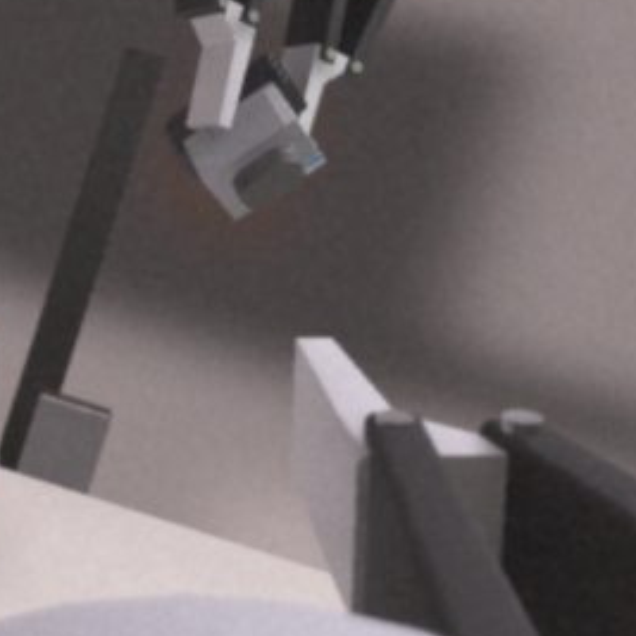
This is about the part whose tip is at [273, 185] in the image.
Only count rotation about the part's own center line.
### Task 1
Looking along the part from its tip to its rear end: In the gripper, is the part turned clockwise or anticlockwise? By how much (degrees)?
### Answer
clockwise, 24°
